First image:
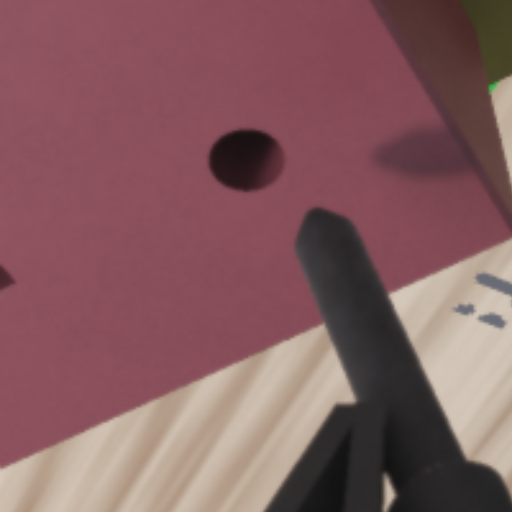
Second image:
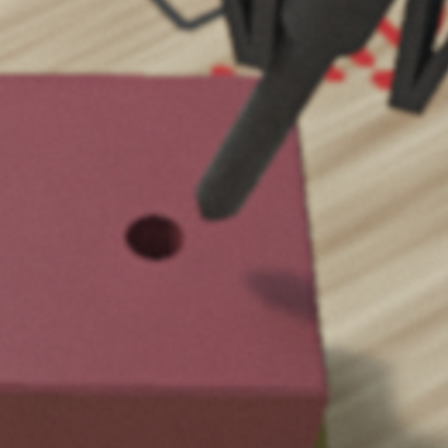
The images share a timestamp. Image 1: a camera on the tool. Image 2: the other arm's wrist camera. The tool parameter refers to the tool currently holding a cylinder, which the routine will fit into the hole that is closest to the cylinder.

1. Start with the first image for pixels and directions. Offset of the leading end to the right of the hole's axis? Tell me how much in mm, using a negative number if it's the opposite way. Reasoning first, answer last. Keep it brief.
Leading end at [316, 218], hole at [246, 160]
Gap along the axis ≈ 7.5 mm
Pushed straight in, it lands at [313, 163]
Its miss has a component of 67.0 px to the right
Scale that way ≈ 12.19 px/mm
Offset = 67.0 / 12.19 = 5.5 mm
So: 5.5
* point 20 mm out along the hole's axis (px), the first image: [242, 323]
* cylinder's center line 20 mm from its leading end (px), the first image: [393, 392]
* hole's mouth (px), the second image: [154, 237]
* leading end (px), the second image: [209, 214]
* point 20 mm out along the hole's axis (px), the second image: [173, 104]
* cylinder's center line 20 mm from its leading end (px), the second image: [281, 94]
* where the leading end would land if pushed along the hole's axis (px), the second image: [200, 260]
